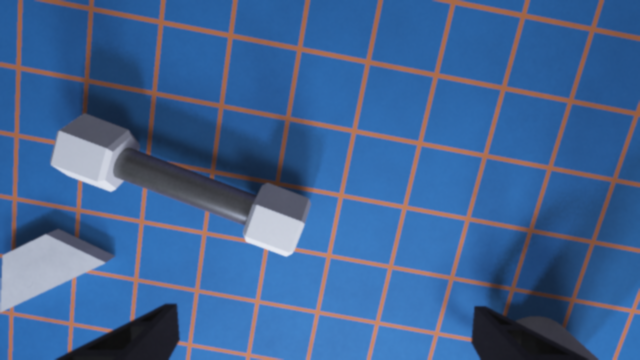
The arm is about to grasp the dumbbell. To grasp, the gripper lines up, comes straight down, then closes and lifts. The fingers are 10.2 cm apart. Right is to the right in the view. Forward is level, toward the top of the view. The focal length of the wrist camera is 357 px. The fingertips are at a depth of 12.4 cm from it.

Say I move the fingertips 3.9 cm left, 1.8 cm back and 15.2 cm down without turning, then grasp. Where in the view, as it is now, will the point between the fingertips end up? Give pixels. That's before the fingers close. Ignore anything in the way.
[274, 231]

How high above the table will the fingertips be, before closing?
1.2 cm

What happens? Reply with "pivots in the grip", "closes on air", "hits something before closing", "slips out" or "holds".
pivots in the grip

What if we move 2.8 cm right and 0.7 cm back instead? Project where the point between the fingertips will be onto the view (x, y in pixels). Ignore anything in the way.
[404, 342]

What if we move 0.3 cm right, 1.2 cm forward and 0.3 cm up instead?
[333, 296]

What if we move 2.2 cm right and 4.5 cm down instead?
[371, 267]

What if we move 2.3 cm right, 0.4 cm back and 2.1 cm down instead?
[382, 303]

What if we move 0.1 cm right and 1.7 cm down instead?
[328, 297]

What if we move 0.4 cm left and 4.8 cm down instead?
[316, 265]

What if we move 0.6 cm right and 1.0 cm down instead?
[340, 307]
